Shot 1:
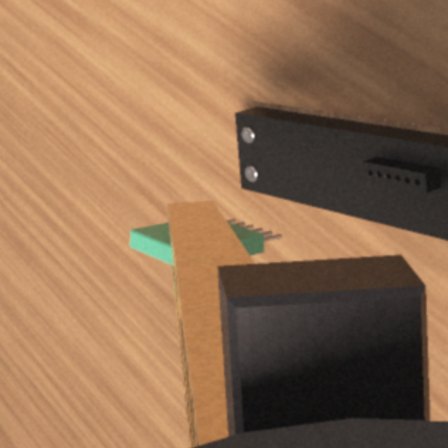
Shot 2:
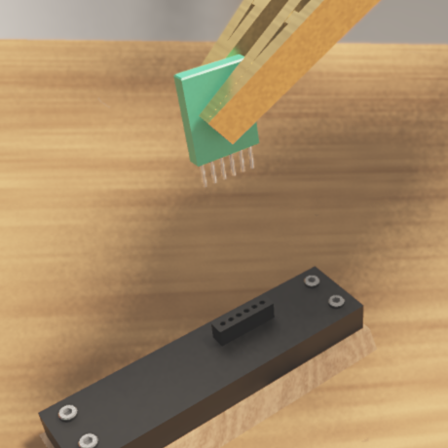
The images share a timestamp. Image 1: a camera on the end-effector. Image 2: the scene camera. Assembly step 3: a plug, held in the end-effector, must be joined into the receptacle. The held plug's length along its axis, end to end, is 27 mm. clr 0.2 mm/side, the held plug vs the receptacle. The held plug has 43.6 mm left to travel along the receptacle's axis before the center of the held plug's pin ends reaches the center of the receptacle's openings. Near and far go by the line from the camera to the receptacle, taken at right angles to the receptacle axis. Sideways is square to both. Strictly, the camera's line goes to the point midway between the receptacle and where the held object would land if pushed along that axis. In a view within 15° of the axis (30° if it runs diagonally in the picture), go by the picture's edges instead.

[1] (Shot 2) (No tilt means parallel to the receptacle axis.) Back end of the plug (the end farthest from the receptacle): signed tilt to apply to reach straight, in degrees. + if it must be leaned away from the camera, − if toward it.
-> -6.1°
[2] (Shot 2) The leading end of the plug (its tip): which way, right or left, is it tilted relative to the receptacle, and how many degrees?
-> Right, 3.2°
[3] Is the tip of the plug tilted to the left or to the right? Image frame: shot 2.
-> The tip is tilted to the right.
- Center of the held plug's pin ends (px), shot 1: (256, 228)
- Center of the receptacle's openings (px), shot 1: (392, 177)
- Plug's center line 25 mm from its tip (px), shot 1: (162, 248)
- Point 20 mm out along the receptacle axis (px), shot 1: (334, 199)
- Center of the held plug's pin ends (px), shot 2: (229, 176)
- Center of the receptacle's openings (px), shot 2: (242, 312)
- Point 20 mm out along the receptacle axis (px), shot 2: (237, 255)
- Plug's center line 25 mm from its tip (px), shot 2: (212, 73)
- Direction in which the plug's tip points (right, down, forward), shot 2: [0.08, 0.82, 0.56]
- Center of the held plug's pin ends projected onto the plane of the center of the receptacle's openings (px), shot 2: (242, 312)
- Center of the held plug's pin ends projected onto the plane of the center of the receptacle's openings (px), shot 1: (392, 177)
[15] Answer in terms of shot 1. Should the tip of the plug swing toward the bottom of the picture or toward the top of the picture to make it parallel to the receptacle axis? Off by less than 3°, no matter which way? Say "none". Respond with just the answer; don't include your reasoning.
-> Up
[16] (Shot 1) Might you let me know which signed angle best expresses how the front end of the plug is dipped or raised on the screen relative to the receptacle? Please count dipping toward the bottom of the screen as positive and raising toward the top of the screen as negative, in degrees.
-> +6.0°
